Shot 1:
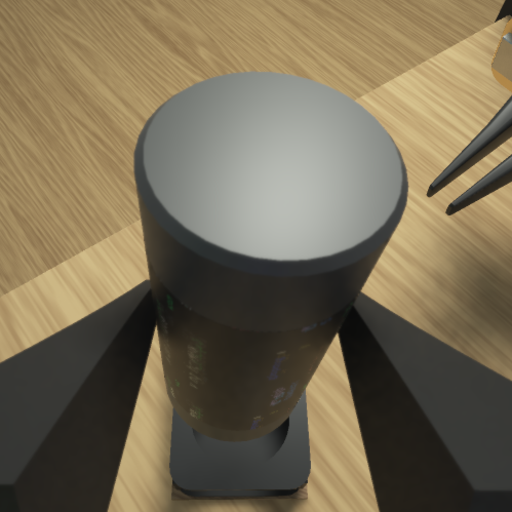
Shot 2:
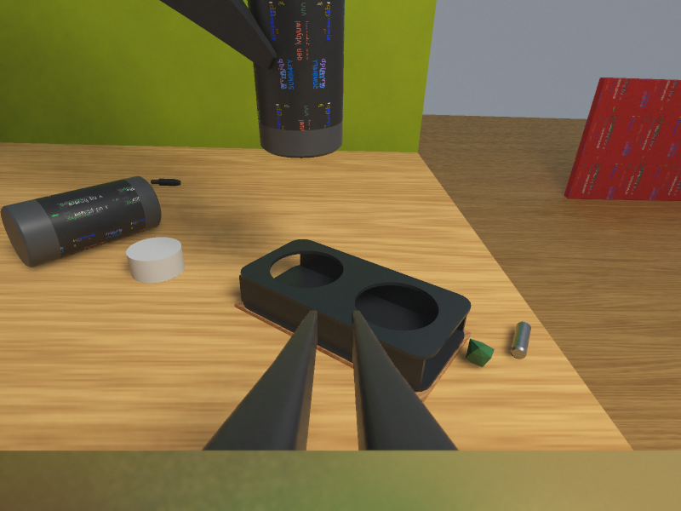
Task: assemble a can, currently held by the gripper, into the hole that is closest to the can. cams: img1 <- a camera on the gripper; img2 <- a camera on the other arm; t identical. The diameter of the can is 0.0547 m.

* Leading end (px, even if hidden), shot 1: [233, 374]
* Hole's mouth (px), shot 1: [240, 417]
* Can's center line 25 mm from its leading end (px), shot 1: [238, 348]
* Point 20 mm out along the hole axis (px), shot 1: [241, 407]
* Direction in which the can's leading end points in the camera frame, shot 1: [-0.09, 0.51, 0.86]
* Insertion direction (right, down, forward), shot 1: [-0.03, 0.49, 0.87]
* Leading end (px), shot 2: [301, 145]
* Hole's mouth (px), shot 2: [306, 267]
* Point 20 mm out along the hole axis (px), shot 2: [306, 244]
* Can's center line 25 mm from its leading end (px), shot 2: [300, 106]
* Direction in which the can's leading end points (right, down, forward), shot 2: [-0.01, 0.84, 0.54]
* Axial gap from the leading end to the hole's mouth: 91 mm
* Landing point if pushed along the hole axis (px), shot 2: [302, 263]
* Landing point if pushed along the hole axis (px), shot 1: [233, 430]

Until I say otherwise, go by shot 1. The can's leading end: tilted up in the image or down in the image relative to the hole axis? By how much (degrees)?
Down, 1.2 degrees

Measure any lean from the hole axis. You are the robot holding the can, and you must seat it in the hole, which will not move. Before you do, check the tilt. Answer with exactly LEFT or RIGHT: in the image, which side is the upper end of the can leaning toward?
RIGHT

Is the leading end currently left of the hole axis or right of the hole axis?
Left

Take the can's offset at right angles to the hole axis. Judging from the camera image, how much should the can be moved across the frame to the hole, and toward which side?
4 mm toward the right

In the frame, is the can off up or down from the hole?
down

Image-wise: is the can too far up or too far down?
Too far down

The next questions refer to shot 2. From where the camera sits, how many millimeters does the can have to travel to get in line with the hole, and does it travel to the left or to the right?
3 mm, to the right

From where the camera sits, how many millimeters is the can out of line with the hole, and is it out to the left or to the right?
3 mm, to the left
